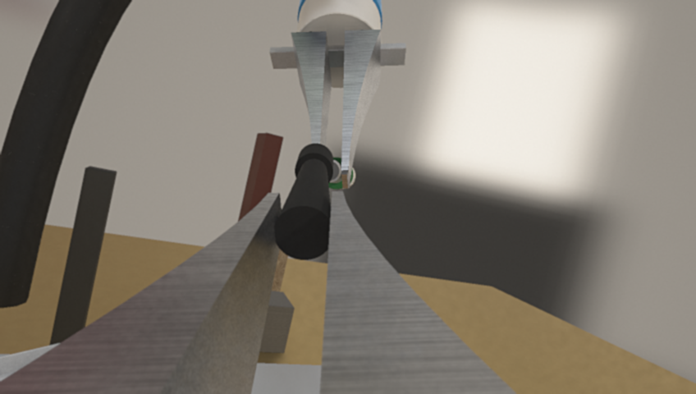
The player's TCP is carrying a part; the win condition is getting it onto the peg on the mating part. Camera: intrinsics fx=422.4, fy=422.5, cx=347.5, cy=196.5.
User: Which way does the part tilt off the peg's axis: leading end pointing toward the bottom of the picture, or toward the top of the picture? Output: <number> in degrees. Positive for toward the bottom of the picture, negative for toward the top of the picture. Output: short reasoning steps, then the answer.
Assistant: Leading end at [315, 160]
50 mm back along its center line: [309, 197]
If it were straight, that would be at [298, 151]
The difference has a component of 45.1 px toward the bottom of the picture
At about 2.68 px/mm, that's 45.1 / 2.68 = 16.8 mm
Its rear end leans asin(16.8 / 50) = 20° that way, so its leading end points toward the top of the picture
Answer: -20
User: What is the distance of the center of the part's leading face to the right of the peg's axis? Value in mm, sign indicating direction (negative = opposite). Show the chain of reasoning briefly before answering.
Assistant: Leading end at [315, 160], peg at [329, 170]
Gap along the axis ≈ 13.6 mm
Pushed straight on, it lands at [319, 161]
Its miss has a component of 10.6 px to the left
Scale that way ≈ 1.92 px/mm
Offset = 10.6 / 1.92 = 5.5 mm
Answer: -5.5
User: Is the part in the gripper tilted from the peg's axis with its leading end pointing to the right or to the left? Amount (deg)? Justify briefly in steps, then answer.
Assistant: Leading end at [315, 160]
50 mm back along its center line: [309, 197]
If it were straight, that would be at [298, 151]
The difference has a component of 9.8 px to the right
At about 2.66 px/mm, that's 9.8 / 2.66 = 3.7 mm
Its rear end leans asin(3.7 / 50) = 4° that way, so its leading end points to the left
Answer: left, 4°
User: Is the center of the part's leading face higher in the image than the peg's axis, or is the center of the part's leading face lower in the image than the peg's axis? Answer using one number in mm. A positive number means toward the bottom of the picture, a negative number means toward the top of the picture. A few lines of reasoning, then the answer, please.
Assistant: Leading end at [315, 160], peg at [329, 170]
Gap along the axis ≈ 13.6 mm
Pushed straight on, it lands at [319, 161]
Its miss has a component of 8.8 px toward the top of the picture
Scale that way ≈ 1.93 px/mm
Offset = 8.8 / 1.93 = 4.6 mm
Answer: -4.6
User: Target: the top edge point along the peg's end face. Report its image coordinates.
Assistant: [329, 161]
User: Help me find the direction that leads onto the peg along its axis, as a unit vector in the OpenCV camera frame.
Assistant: [0.05, -0.02, 1.00]
